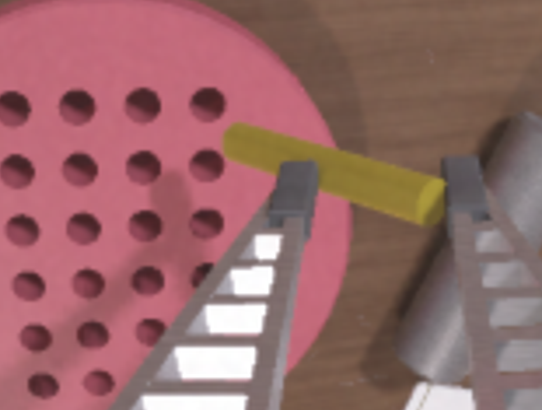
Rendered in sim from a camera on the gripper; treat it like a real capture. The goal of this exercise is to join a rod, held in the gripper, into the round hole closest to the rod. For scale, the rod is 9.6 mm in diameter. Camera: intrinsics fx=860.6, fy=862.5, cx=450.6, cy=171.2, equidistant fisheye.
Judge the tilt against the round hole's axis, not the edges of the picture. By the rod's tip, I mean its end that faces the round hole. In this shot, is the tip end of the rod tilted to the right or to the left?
It's tilted to the left.

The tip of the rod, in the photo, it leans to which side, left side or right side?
left

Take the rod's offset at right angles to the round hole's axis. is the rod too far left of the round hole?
no

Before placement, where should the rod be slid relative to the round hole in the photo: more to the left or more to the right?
It should be slid more to the left.
